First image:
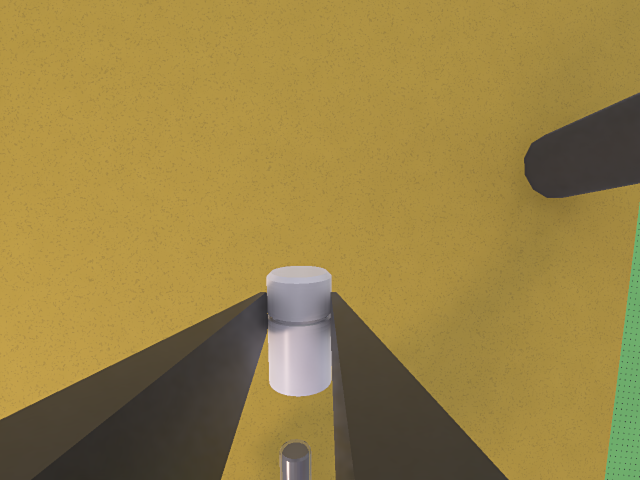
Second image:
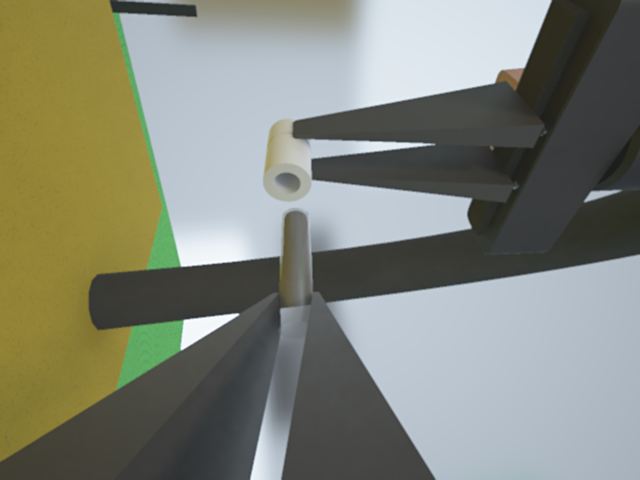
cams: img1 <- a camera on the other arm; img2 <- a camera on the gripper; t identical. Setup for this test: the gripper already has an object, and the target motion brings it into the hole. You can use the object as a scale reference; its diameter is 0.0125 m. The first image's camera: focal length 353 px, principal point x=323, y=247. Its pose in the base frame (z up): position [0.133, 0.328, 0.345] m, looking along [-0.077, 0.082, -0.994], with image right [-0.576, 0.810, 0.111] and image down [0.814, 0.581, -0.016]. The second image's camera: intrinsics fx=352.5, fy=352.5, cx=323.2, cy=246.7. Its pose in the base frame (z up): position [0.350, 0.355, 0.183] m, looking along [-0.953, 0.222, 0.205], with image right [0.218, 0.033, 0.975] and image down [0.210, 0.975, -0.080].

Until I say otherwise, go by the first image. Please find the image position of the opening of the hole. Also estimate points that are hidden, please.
x=300, y=378
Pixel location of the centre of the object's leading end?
x=295, y=448
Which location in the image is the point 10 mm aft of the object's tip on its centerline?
x=295, y=471
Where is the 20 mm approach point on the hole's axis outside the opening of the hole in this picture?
x=301, y=425
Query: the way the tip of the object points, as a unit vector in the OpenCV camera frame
[0.00, -0.99, -0.13]
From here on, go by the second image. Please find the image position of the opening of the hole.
x=287, y=183
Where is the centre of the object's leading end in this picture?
x=295, y=217
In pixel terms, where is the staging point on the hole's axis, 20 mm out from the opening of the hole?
x=285, y=210
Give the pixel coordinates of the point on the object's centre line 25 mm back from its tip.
x=296, y=260
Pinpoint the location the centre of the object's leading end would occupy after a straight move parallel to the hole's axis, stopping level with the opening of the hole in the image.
x=296, y=179
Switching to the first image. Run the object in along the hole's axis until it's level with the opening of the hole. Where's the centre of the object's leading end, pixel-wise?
x=294, y=385
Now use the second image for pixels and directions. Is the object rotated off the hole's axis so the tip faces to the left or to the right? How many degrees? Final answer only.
1.1° left
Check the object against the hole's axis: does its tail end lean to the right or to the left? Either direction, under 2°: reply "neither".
neither
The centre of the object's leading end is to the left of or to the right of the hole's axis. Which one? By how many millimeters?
4.7 mm right
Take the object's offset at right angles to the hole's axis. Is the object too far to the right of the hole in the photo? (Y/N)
Y
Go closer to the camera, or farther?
Farther.
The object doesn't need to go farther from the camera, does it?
Yes, it does.
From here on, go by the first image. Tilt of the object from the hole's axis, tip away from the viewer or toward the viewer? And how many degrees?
1.1° away
